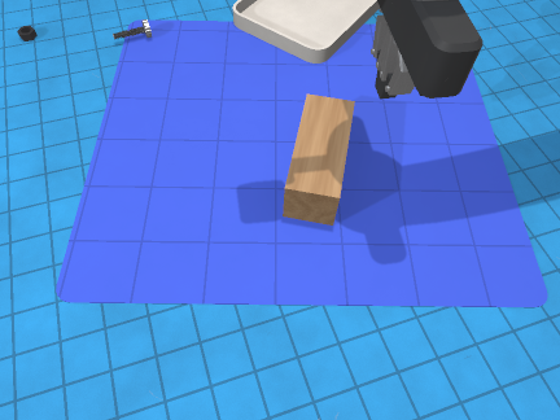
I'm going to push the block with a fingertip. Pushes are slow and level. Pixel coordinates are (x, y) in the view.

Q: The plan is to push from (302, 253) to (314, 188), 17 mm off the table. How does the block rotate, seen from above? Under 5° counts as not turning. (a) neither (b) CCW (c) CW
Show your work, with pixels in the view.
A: In the view, it goes mostly up.
The center of mass is at (319, 157).
The push's line passes through the center of mass.
Pushing up, through the center of mass, slides it with almost no turn.
Answer: a
